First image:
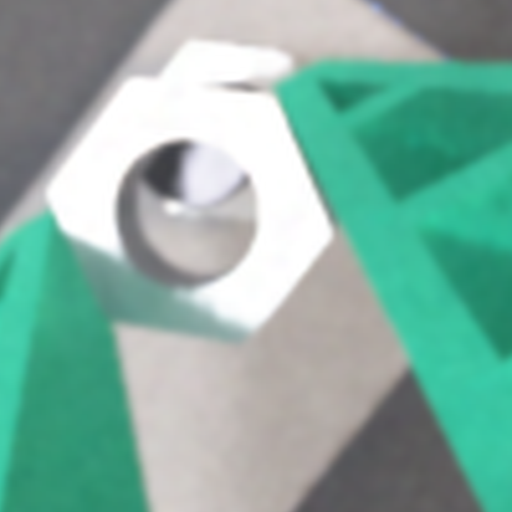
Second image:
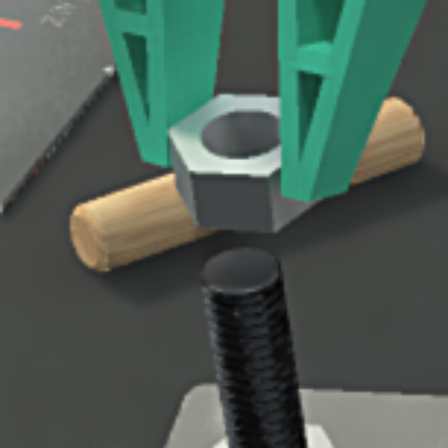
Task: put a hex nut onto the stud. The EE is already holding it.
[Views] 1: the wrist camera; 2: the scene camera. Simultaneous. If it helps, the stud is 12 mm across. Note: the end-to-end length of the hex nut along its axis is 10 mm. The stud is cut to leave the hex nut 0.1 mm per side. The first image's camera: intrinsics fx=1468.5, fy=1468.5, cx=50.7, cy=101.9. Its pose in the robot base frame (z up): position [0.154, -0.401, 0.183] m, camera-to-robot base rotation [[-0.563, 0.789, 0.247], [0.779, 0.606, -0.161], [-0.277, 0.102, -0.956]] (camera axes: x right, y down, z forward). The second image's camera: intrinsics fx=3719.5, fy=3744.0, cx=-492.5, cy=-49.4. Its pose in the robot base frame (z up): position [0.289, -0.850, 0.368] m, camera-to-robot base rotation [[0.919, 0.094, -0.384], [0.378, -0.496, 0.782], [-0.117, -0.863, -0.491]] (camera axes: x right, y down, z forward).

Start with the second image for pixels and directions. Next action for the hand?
Swing the hex nut's tail end 3.1 degrees away from the camera, pivoting on its leading end. Move the hex nut 0.003 m left and 0.004 m towards the camera. Then guide it straight on.
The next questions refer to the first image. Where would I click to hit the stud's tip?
[191, 146]
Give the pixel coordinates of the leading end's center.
[207, 202]
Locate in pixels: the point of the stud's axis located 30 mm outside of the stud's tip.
[141, 164]
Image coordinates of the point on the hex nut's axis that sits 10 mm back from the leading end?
[186, 212]
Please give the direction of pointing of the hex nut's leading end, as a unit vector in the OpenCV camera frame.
[0.27, -0.01, 0.96]
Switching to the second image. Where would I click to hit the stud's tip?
[240, 269]
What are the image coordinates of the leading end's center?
[250, 192]
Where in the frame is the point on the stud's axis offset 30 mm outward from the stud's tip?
[212, 92]
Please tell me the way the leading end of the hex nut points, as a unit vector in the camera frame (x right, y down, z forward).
[0.20, 0.84, 0.50]
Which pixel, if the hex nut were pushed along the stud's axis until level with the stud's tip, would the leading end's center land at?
[259, 251]
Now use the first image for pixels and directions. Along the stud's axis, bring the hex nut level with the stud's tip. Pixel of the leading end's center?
[219, 193]
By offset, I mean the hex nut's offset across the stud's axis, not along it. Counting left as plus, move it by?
3 mm
